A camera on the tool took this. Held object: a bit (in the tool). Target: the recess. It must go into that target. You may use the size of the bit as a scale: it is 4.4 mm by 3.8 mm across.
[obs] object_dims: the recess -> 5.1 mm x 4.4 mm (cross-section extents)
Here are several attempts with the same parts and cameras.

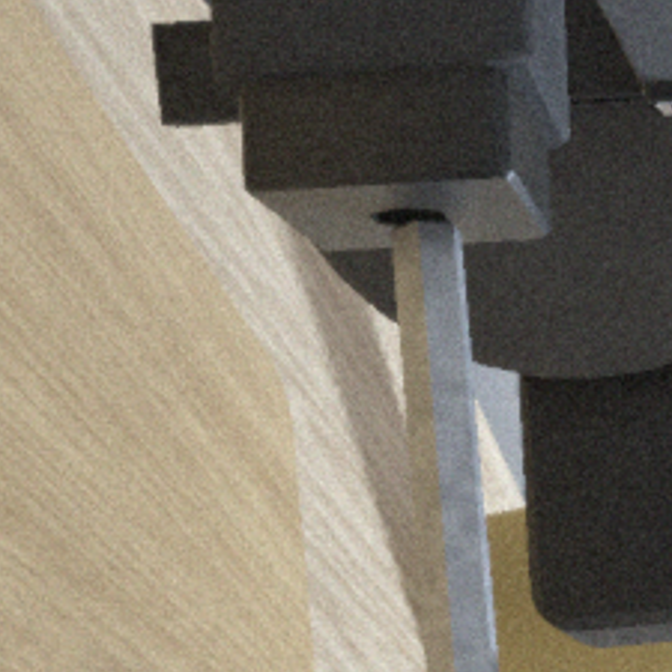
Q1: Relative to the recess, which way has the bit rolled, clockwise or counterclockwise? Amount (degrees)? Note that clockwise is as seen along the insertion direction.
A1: 0°

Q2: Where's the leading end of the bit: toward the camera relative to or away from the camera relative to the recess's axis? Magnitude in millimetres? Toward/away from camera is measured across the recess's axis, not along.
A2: away, 0.3 mm
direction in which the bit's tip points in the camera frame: [-0.11, -0.98, 0.16]

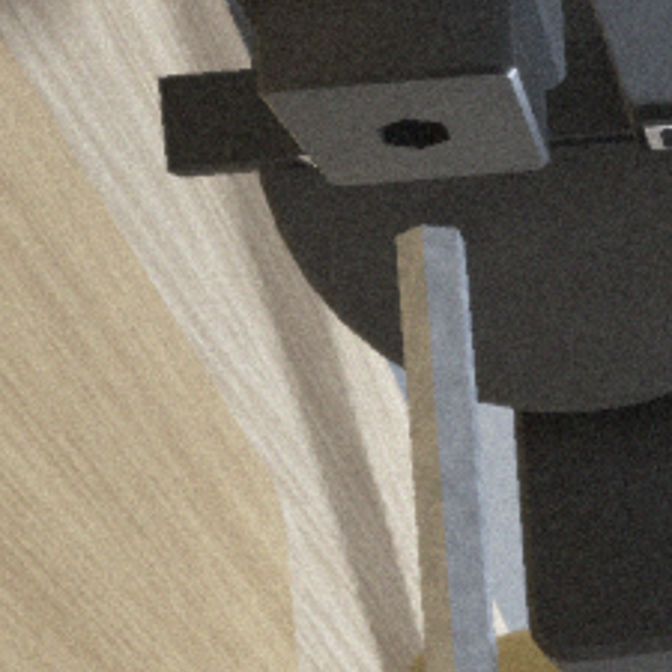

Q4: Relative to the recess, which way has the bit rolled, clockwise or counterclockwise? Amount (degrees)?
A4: counterclockwise, 1°

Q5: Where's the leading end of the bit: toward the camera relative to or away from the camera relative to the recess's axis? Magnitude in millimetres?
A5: toward, 0.8 mm
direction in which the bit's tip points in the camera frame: [-0.12, -0.97, 0.23]

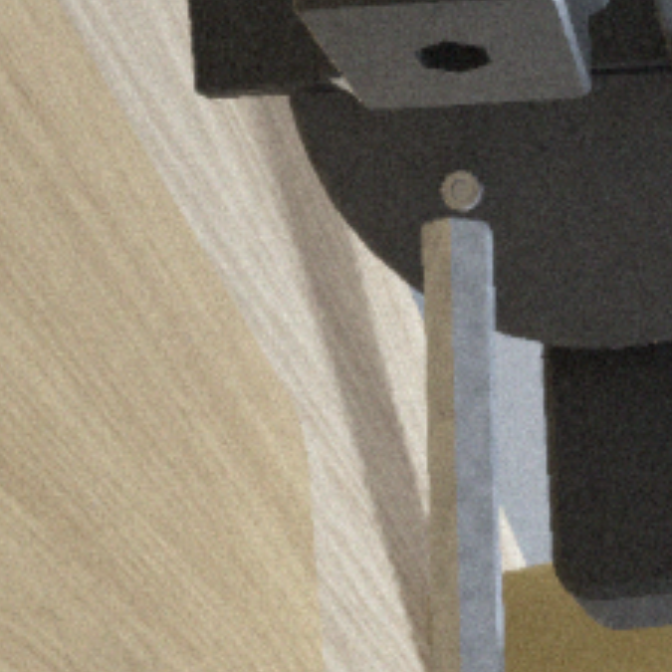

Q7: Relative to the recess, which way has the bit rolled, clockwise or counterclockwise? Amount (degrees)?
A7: 0°

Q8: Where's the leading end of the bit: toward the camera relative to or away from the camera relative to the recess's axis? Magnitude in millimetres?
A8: 0.0 mm
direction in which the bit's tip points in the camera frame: [-0.05, -0.99, 0.14]

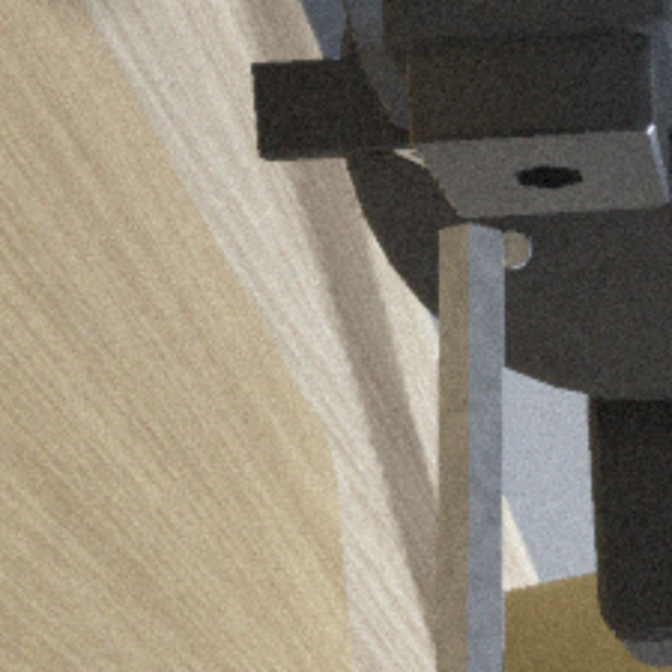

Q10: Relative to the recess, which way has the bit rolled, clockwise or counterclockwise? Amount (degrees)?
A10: clockwise, 8°

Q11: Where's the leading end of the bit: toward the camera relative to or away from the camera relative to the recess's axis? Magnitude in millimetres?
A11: toward, 4.9 mm
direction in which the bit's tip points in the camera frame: [-0.04, -0.97, 0.25]

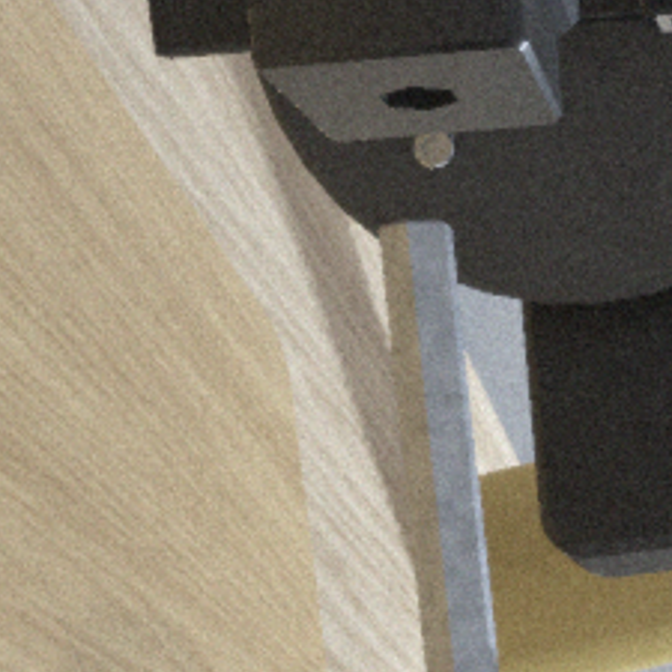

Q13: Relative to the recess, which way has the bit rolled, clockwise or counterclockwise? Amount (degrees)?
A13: 0°

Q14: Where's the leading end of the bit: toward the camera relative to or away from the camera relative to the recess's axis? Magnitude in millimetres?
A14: toward, 2.7 mm
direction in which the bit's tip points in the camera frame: [-0.11, -0.99, 0.00]

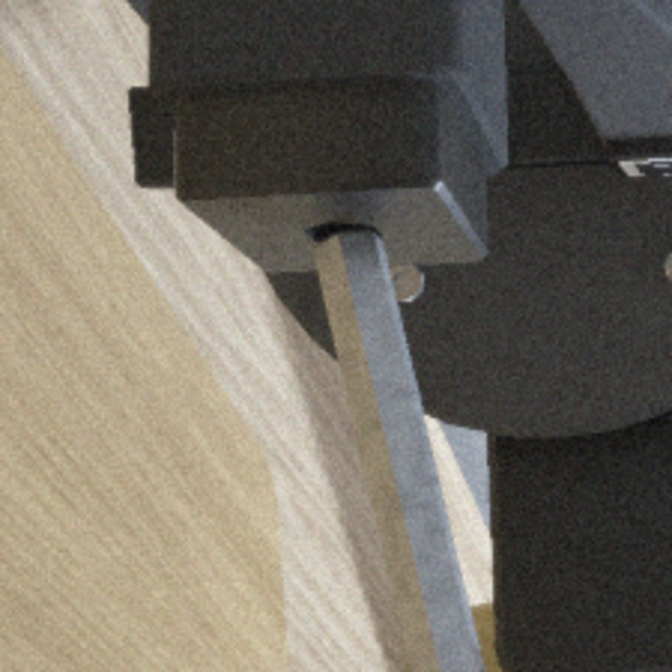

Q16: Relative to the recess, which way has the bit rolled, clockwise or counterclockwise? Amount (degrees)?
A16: 0°

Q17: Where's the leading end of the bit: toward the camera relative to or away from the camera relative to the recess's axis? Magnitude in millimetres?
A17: toward, 1.4 mm
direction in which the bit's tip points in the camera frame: [-0.26, -0.96, 0.14]

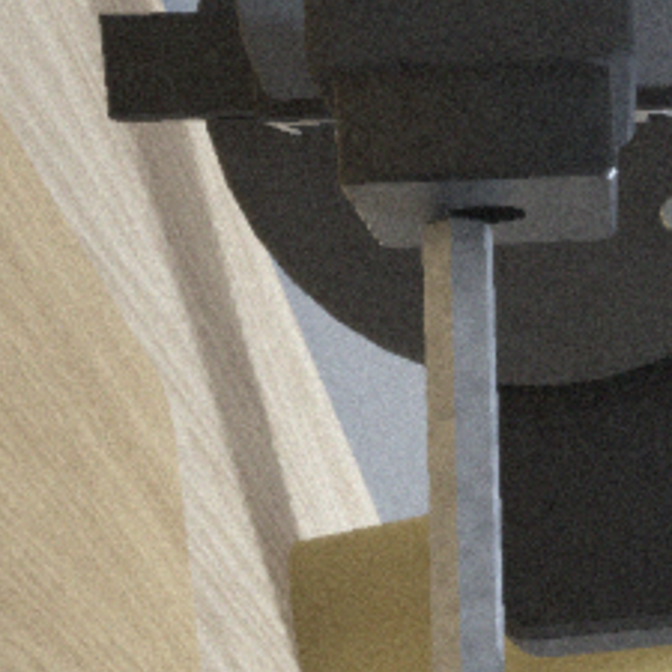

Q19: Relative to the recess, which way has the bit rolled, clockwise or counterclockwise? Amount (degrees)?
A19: counterclockwise, 6°

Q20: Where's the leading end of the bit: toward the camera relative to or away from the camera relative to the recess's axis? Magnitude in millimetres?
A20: away, 1.4 mm
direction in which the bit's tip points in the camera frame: [-0.05, -0.99, 0.14]

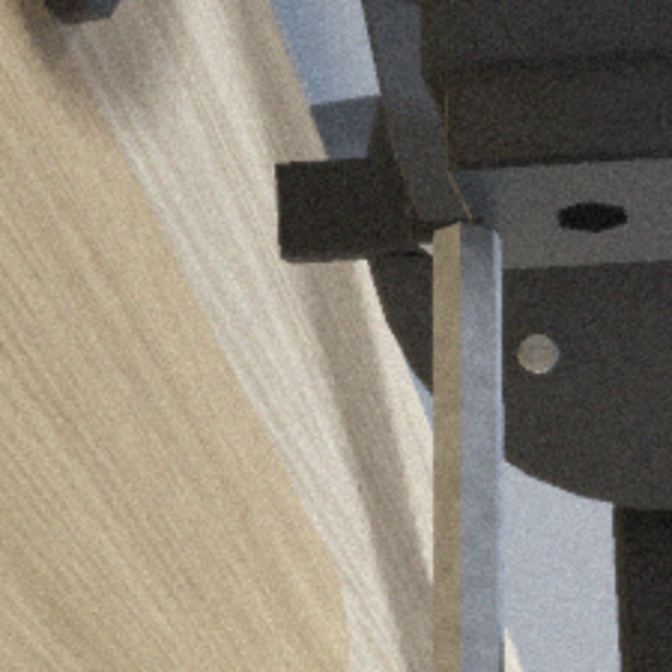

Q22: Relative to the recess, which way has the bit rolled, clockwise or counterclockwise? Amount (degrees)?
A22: 0°

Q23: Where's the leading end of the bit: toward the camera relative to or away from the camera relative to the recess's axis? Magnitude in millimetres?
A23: away, 1.7 mm
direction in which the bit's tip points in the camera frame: [-0.05, -0.97, 0.25]
